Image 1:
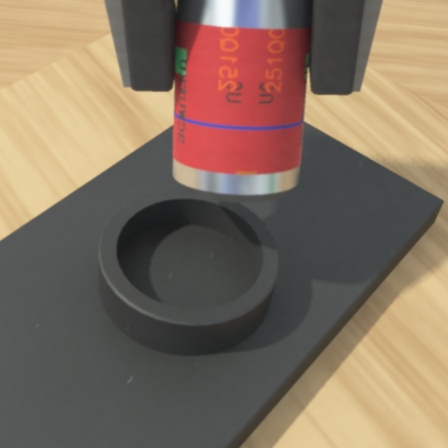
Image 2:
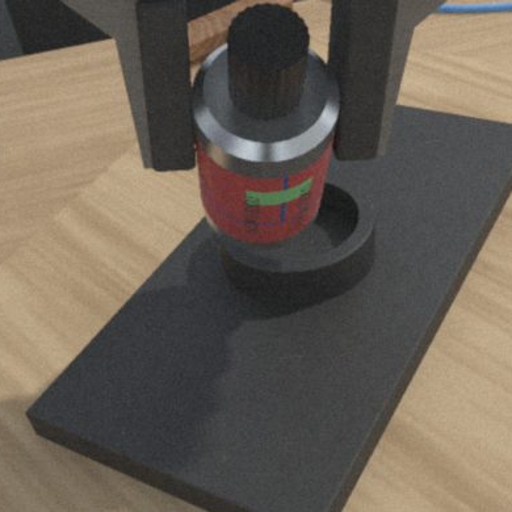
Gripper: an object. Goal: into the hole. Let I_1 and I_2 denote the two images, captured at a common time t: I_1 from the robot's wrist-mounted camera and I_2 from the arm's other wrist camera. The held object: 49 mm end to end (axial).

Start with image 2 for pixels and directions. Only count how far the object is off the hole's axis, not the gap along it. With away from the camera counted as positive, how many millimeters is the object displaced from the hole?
-7 mm

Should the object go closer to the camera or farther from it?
Farther

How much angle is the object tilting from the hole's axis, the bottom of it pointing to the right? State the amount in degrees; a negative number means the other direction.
-5.9

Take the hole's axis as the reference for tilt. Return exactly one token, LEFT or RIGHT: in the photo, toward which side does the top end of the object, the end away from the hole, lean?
RIGHT

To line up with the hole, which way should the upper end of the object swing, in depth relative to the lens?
Away from the lens

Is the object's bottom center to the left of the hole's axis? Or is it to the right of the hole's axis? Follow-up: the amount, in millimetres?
7 mm left
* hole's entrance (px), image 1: (190, 250)
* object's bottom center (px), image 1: (235, 186)
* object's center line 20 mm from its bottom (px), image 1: (240, 77)
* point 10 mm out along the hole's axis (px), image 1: (195, 213)
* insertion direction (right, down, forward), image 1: [-0.14, 0.67, 0.73]
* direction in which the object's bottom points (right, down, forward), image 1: [-0.05, 0.94, 0.34]
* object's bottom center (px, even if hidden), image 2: (260, 200)
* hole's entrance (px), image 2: (294, 217)
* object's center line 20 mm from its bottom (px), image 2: (263, 147)
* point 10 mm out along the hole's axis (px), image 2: (290, 178)
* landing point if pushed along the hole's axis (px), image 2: (266, 243)
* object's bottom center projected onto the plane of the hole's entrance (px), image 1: (228, 227)
